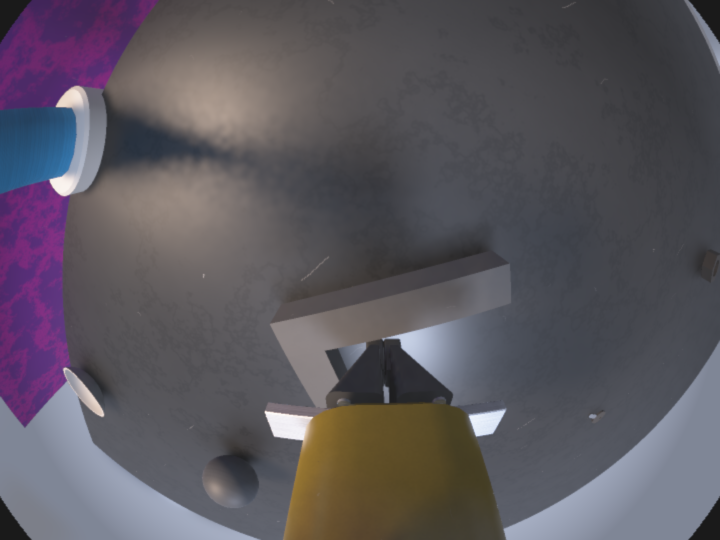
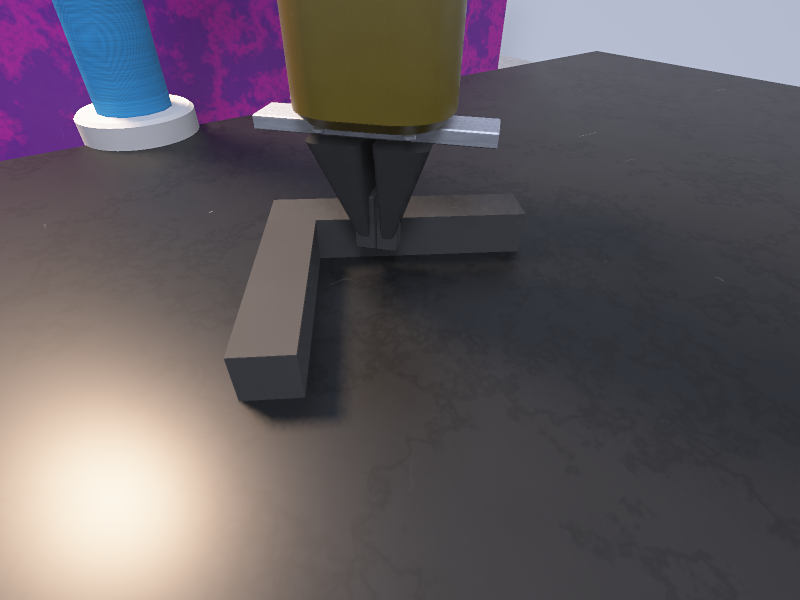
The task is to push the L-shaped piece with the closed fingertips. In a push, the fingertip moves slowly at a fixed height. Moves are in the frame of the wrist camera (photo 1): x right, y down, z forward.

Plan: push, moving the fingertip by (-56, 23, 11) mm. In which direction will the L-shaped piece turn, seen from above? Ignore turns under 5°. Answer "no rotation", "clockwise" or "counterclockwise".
no rotation

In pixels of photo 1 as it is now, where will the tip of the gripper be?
(292, 375)

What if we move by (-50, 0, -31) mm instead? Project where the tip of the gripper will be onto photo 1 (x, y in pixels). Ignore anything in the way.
(280, 363)

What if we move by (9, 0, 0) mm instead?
(399, 346)

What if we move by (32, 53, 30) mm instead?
(421, 401)

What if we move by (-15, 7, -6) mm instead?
(355, 362)
